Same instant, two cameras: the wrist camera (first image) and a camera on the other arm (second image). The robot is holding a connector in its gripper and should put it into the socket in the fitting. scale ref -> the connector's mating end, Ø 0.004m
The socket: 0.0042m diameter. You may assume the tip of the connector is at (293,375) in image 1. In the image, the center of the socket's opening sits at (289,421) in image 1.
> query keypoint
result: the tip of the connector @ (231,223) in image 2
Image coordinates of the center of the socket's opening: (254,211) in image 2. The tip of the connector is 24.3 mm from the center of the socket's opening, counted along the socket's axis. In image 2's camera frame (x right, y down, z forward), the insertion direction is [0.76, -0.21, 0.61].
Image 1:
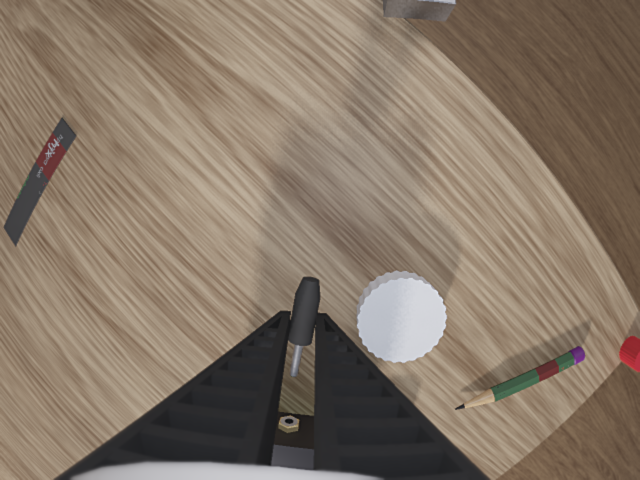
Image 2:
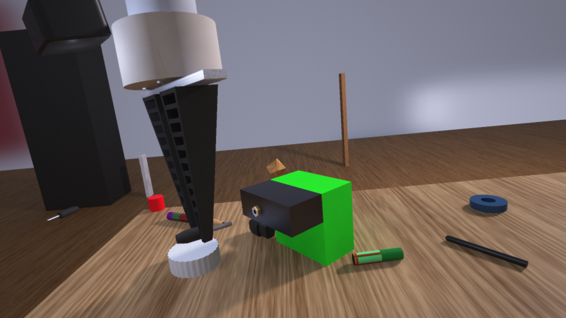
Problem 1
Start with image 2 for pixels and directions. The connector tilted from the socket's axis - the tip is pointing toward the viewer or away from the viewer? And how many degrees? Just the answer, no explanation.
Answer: toward, 4 degrees
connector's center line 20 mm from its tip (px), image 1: (300,336)
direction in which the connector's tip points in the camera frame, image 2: [0.83, -0.16, 0.53]
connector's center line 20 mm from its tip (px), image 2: (208,230)
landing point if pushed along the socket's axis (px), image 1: (290,418)
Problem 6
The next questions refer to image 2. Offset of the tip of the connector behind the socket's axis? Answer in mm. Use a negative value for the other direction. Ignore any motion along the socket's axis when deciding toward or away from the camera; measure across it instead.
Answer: 1.5
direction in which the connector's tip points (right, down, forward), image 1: [-0.18, 0.97, 0.19]
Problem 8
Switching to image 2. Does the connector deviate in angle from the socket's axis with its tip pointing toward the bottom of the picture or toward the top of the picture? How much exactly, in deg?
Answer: down, 5 degrees
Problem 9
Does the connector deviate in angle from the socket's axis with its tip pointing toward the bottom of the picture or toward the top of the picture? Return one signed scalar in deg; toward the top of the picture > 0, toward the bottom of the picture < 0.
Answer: -5
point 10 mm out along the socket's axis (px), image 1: (290,404)
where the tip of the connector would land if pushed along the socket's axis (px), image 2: (254,214)
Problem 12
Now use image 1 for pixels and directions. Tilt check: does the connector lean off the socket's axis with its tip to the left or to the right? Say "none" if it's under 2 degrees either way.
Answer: left
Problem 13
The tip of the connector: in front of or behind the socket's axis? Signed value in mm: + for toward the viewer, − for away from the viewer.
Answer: -2.3
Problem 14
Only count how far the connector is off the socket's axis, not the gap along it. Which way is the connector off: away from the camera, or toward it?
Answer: away
